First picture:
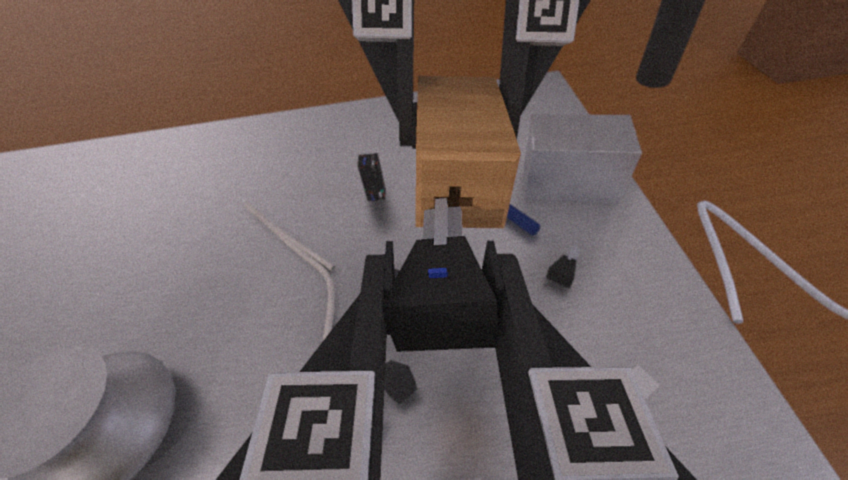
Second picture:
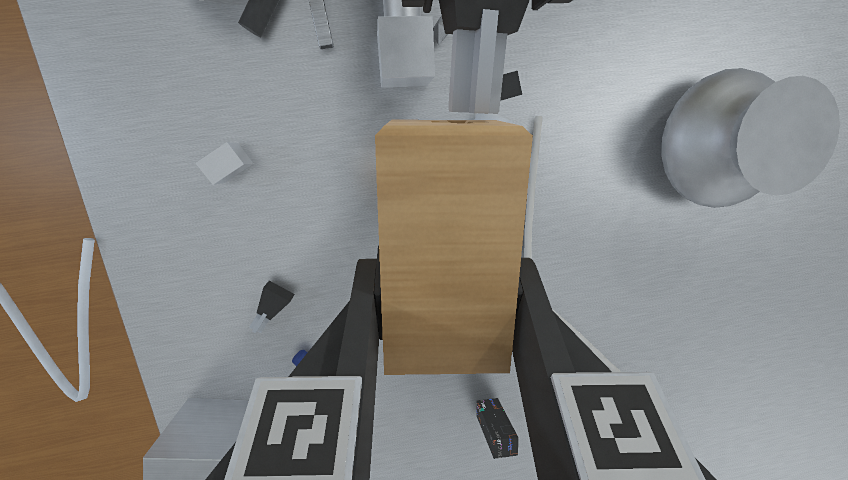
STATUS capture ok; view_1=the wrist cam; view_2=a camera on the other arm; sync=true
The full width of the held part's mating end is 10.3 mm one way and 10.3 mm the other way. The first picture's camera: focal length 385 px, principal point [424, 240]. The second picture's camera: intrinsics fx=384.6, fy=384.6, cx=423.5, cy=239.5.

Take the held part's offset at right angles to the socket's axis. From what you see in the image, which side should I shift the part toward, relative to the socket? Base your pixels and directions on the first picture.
The right
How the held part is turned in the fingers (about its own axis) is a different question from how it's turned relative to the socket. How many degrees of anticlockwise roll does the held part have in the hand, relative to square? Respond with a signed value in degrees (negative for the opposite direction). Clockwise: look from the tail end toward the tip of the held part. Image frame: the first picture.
+10
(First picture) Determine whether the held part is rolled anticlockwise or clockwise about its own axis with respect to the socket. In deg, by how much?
10 degrees anticlockwise
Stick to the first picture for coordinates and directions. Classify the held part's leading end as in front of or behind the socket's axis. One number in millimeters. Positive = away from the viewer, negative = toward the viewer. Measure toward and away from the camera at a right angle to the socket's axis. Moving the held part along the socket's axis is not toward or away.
+1.6
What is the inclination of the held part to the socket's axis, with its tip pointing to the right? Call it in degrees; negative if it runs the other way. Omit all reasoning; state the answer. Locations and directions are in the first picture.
+2
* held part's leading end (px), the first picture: [443, 212]
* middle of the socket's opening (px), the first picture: [454, 202]
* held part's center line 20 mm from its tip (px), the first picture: [442, 264]
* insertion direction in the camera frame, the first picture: [0.00, -0.70, 0.72]
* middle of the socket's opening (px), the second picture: [459, 121]
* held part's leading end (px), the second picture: [473, 112]
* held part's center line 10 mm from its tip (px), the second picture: [477, 60]
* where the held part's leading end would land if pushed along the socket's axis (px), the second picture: [473, 121]
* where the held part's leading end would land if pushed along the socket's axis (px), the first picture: [442, 208]
